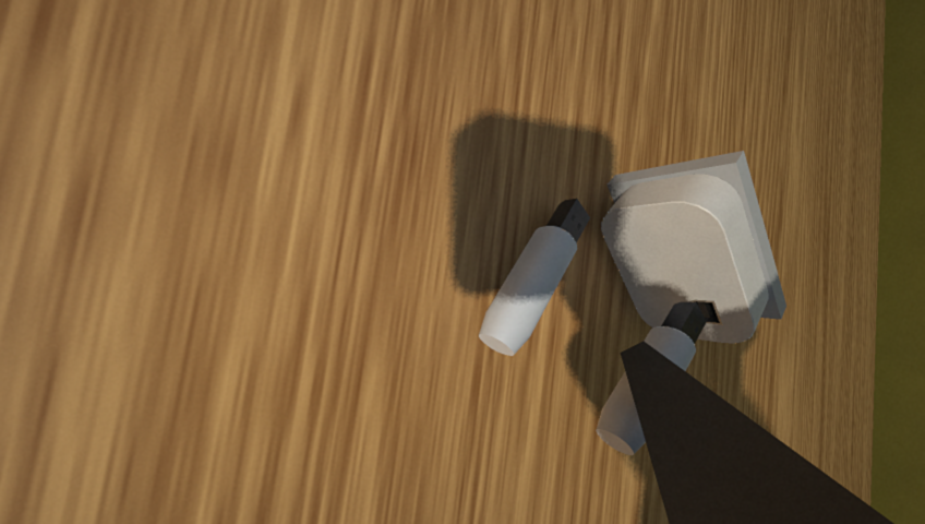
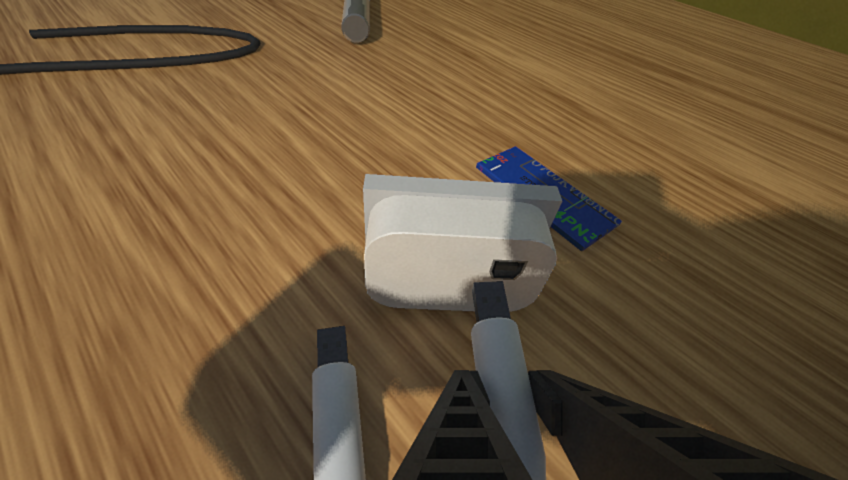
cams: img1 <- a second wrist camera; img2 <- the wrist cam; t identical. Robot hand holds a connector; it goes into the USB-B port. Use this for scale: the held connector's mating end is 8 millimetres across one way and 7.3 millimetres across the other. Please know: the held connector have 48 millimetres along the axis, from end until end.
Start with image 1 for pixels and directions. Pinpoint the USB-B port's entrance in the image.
[702, 311]
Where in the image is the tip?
[689, 310]
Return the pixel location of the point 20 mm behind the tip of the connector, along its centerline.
[661, 360]
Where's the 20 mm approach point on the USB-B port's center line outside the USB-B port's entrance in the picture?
[678, 357]
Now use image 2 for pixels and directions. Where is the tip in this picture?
[486, 288]
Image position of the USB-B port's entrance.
[506, 270]
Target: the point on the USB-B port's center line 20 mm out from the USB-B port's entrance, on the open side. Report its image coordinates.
[518, 332]
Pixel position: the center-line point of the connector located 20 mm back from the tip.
[498, 358]
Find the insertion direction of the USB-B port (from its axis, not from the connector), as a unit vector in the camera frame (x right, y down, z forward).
[0.00, -0.75, 0.67]
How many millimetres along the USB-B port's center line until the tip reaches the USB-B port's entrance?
7.0 mm
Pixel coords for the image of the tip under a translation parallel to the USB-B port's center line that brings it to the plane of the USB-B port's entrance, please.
[483, 268]
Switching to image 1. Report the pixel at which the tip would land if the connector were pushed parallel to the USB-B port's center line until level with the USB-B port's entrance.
[698, 295]
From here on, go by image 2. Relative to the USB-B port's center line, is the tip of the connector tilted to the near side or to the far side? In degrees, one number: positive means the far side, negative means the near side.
-3.8
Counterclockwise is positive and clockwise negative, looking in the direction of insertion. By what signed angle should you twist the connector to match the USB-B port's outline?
-4.7°
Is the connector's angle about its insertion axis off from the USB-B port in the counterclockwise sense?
Yes.
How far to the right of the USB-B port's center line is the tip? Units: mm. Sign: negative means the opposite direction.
-6.4
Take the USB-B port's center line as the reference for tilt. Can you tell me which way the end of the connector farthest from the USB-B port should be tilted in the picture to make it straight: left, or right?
Left
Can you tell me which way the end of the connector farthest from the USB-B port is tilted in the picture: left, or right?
Right
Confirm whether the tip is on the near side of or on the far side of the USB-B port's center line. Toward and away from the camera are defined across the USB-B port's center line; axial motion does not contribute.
near side
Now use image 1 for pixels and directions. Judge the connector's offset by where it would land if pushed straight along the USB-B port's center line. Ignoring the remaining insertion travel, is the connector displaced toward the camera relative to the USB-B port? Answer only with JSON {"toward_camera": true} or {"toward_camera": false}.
{"toward_camera": true}
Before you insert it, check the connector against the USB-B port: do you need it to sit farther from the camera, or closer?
Farther
